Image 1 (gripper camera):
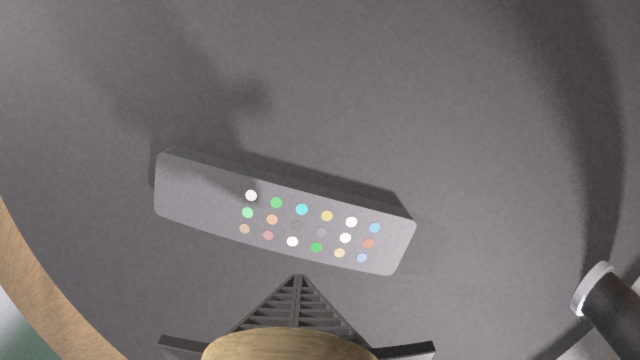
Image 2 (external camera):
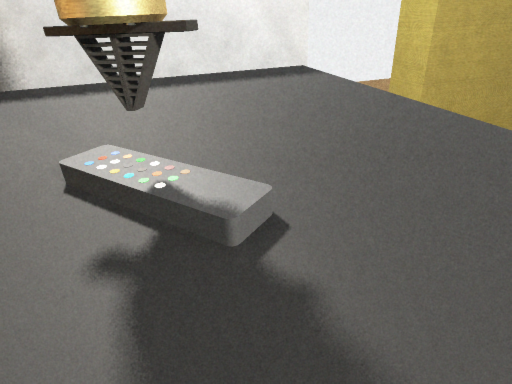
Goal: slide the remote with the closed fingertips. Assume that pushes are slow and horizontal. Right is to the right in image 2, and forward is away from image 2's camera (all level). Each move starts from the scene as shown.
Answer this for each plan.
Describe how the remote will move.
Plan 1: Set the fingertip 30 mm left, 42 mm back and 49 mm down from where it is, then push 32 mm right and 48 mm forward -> It slides, and turns clockwise by about 25° (seen from above).
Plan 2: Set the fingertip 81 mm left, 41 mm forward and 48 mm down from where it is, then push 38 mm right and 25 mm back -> It slides along with almost no turn.
